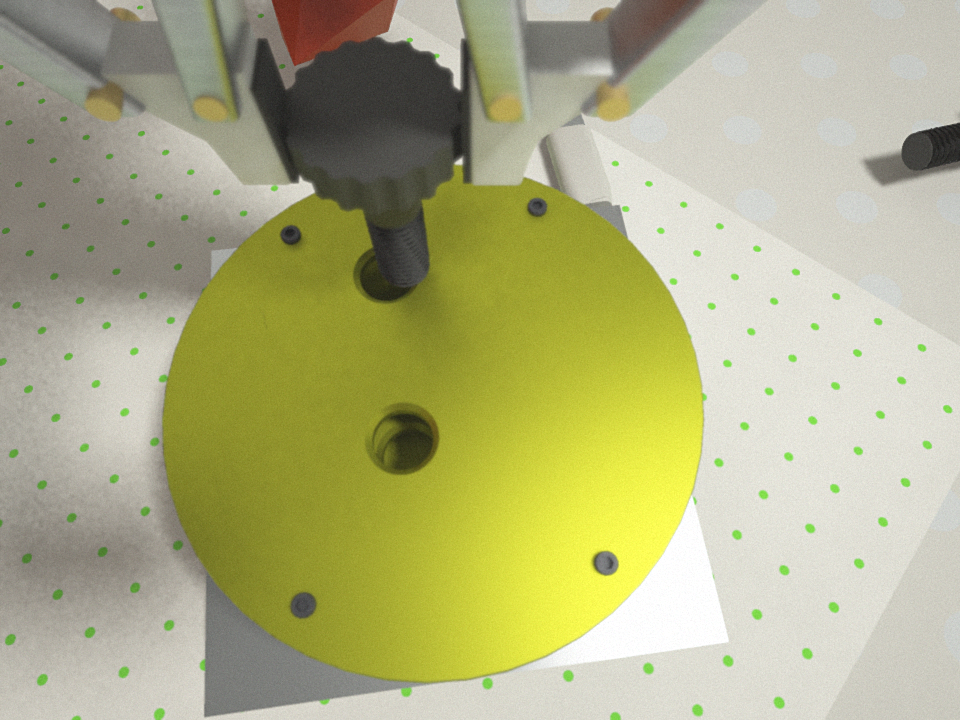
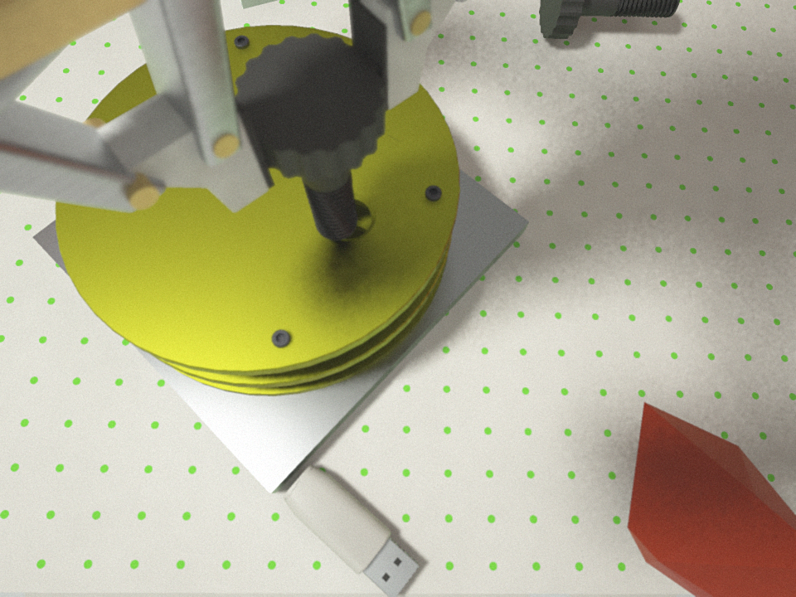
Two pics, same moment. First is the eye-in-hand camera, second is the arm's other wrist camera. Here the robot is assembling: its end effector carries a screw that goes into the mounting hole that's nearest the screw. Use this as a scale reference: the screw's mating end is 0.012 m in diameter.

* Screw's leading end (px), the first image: (404, 265)
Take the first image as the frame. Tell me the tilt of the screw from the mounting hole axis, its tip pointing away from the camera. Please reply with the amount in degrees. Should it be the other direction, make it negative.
0
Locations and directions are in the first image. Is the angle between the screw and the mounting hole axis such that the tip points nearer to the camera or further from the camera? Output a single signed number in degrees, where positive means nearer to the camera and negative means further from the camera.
0
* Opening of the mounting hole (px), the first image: (386, 273)
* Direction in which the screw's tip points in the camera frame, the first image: [0.00, 0.35, 0.94]
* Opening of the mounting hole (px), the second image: (348, 216)
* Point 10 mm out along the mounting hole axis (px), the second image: (345, 197)
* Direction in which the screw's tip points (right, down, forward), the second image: [0.00, 0.35, 0.94]
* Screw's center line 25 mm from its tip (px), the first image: (391, 202)
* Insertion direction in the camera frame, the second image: [0.00, 0.35, 0.94]
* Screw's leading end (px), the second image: (336, 222)
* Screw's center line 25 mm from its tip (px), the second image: (325, 170)
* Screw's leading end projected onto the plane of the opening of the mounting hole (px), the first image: (405, 270)
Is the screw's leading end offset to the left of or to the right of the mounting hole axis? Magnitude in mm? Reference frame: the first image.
4.5 mm right
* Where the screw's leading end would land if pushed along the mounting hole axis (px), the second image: (337, 226)
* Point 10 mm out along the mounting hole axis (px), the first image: (380, 251)
